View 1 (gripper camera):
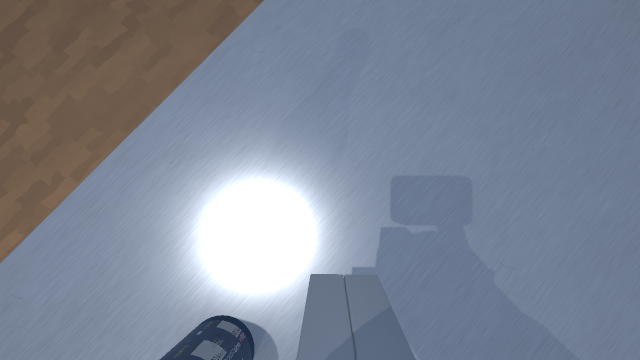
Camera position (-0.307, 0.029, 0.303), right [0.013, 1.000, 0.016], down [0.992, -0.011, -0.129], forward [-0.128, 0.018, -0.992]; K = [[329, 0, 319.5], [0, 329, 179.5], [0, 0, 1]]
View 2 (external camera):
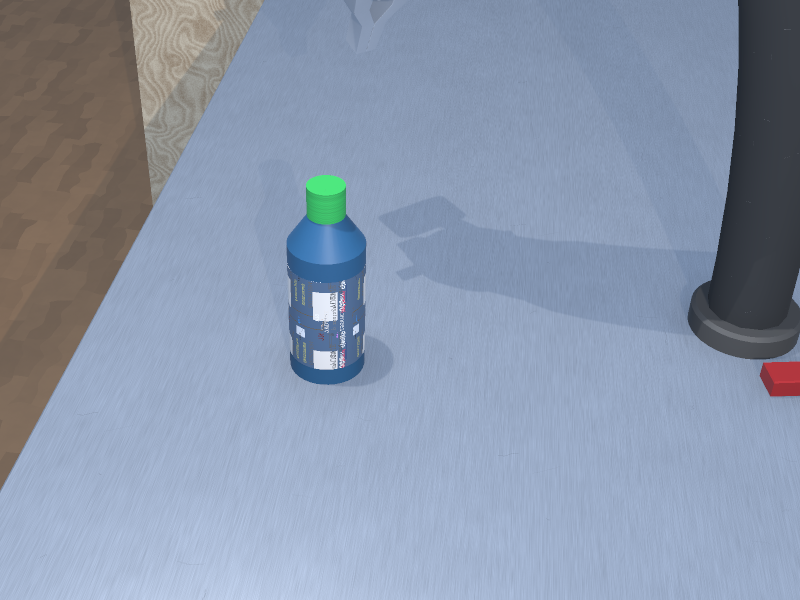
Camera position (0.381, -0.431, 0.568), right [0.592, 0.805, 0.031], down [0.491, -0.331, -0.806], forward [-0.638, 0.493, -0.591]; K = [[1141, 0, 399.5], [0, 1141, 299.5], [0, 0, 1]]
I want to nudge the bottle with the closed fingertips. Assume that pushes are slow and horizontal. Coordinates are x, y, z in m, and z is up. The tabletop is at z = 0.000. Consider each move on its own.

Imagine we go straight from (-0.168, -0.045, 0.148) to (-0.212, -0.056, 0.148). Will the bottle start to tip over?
Yes.

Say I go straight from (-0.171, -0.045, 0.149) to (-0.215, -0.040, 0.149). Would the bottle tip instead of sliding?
Yes.
